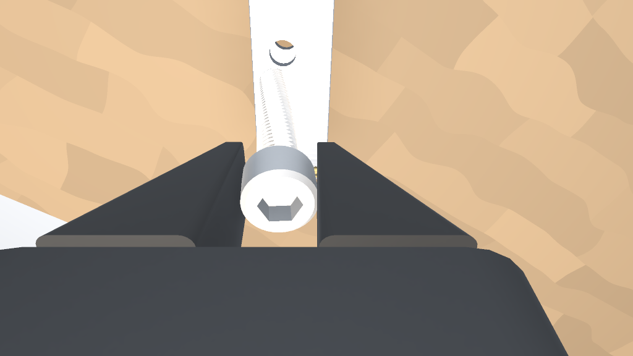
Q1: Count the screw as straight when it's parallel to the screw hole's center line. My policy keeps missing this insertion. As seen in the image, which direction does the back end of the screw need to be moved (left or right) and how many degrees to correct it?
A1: Left, 5.2 degrees
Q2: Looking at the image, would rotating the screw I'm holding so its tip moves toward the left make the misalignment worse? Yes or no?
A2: Yes
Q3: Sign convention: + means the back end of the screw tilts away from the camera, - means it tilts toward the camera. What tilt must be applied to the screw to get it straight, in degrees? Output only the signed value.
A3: +1.6
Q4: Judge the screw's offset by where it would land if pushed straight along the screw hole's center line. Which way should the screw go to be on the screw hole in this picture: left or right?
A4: right
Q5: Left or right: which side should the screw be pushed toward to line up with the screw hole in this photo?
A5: right
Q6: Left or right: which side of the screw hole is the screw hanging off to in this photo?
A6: left
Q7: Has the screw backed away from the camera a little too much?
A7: No
